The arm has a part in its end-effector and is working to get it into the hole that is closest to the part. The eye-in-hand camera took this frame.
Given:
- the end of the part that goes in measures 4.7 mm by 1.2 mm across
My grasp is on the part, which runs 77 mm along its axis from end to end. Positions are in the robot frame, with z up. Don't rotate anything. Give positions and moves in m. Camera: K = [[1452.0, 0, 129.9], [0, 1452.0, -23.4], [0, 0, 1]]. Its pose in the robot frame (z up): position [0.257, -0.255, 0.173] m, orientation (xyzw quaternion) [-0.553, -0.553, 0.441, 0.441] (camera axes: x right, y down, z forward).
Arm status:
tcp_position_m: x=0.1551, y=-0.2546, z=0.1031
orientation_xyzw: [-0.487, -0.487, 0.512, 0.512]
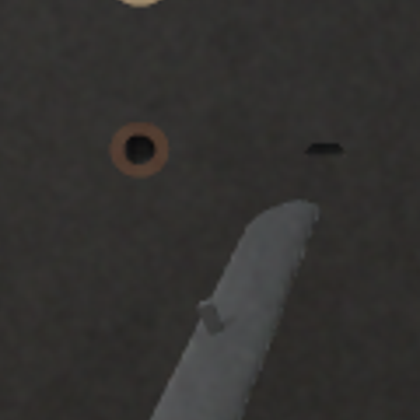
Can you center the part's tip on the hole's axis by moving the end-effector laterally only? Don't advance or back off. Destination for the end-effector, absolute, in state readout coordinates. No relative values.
x=0.1551, y=-0.2479, z=0.1036

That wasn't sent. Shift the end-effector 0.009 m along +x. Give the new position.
x=0.1641, y=-0.2546, z=0.1031

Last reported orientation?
[-0.487, -0.487, 0.512, 0.512]
